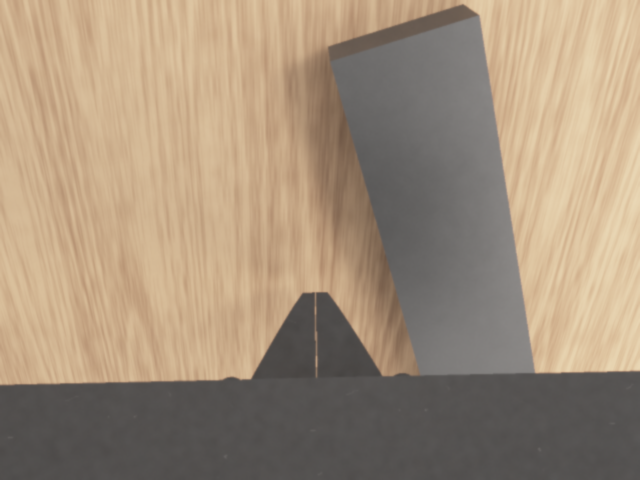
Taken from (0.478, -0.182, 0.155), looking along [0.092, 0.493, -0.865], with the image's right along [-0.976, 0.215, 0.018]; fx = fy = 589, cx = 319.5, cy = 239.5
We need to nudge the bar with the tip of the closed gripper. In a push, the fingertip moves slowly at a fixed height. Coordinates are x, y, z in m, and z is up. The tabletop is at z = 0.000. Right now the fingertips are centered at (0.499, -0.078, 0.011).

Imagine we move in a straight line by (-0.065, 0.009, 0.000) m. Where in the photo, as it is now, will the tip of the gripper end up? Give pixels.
(533, 285)

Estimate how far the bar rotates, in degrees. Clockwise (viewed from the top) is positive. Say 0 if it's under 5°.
-36

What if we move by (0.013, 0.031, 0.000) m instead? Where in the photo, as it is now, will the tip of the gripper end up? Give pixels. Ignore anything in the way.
(297, 384)

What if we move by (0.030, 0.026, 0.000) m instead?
(244, 383)

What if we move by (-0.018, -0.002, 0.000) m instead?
(374, 287)

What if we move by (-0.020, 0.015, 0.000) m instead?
(387, 330)
